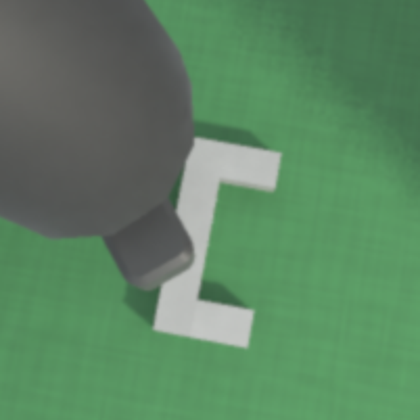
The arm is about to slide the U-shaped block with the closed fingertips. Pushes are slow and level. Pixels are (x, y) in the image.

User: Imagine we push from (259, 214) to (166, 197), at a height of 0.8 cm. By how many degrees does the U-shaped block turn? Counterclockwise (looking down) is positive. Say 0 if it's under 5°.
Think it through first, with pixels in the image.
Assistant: In the image, it goes mostly left.
The center of mass is at (207, 238).
The push's line passes above the center of mass.
Pushing left, above the center of mass, turns it counterclockwise.
Answer: 29
